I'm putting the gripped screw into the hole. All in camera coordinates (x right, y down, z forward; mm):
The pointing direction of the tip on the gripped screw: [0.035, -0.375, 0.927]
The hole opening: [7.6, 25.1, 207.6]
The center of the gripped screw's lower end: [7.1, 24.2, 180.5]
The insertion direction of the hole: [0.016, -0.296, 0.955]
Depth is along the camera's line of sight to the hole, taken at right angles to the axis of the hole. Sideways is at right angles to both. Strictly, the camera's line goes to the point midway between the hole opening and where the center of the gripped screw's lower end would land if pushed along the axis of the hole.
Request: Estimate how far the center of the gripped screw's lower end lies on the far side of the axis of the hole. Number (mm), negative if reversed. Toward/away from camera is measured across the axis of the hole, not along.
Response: -8.8
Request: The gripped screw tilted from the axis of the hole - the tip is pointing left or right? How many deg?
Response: Right, 1°
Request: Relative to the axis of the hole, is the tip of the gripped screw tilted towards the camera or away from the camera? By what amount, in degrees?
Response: Towards, 5°
